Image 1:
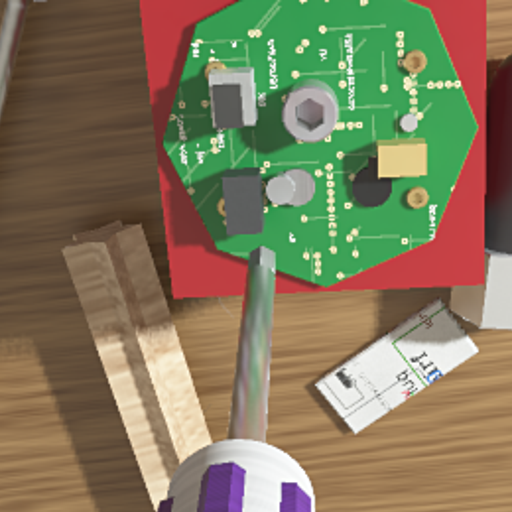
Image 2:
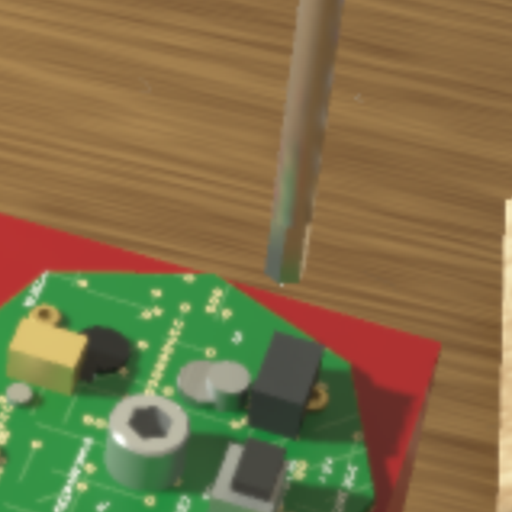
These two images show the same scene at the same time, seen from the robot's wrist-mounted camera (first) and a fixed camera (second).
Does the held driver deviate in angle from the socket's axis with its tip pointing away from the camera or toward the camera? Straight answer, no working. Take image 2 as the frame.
toward

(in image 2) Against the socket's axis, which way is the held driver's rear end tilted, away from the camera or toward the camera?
away

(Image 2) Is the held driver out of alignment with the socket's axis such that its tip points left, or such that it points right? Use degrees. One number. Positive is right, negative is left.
1

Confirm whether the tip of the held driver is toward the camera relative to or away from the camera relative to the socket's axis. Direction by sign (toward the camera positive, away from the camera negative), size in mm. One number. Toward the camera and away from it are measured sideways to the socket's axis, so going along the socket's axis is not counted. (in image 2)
-21.6

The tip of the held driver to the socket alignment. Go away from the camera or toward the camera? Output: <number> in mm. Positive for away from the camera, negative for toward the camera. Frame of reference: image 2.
-21.6

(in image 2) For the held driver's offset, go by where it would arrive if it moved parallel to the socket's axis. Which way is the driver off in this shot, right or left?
It's off to the right.
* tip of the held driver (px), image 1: x=262, y=258
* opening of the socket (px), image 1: x=309, y=114
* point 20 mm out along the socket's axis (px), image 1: x=305, y=138
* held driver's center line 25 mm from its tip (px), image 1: x=257, y=312
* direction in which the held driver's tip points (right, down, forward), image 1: [0.00, -0.51, 0.86]
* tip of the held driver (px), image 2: x=284, y=273
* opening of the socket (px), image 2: x=150, y=422
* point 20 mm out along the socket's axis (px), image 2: x=165, y=312
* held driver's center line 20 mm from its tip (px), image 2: x=300, y=152
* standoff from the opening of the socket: 7.7 mm
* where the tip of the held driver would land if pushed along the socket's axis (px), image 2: x=276, y=315
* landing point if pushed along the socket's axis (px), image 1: x=265, y=245

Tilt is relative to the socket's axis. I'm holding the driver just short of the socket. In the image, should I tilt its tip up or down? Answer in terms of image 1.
Down

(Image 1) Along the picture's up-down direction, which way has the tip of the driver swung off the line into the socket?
Upward

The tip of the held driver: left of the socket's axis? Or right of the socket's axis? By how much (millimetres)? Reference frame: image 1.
left, 8.3 mm
